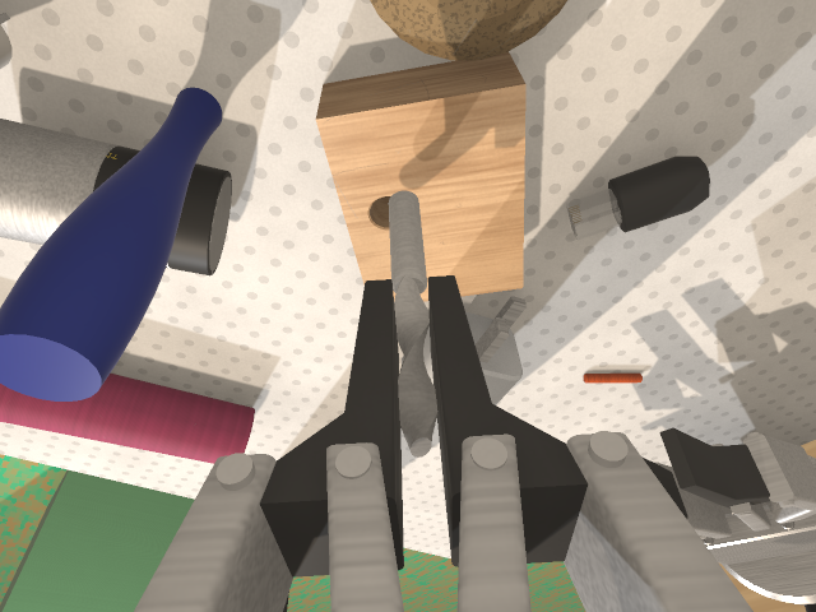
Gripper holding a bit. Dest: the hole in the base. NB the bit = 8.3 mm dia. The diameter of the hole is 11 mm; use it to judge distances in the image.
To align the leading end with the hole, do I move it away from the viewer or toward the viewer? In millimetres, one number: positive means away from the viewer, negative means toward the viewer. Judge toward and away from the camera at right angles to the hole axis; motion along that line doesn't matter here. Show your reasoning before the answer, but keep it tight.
Leading end at [403, 201], hole at [388, 213]
Gap along the axis ≈ 7.5 mm
Pushed straight in, it lands at [402, 186]
Its miss has a component of 26.3 px toward the viewer
Scale that way ≈ 2.97 px/mm
Offset = 26.3 / 2.97 = 8.9 mm
Answer: 8.9
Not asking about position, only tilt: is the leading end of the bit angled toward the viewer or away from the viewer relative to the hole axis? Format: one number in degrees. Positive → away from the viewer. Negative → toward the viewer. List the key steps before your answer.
If it were straight, the bit would be seen about 33° from end-on
It's seen about 38° from end-on
Its tail end leans 38 - 33 = 5° away from the viewer, so its leading end points toward the viewer
Answer: -5
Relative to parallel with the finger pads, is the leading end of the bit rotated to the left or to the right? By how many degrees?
0°
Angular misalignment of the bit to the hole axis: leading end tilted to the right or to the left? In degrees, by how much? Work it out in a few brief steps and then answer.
Leading end at [403, 201]
50 mm back along its center line: [414, 351]
If it were straight, that would be at [411, 339]
The difference has a component of 2.3 px to the right
At about 4.89 px/mm, that's 2.3 / 4.89 = 0.5 mm
Its tail end leans asin(0.5 / 50) = 1° that way, so its leading end points to the left
Answer: 1° left
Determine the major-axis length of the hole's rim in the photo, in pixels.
37
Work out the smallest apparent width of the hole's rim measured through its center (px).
31
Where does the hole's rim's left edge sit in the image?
[369, 214]
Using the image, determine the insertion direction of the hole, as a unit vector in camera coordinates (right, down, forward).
[-0.04, -0.70, 0.71]
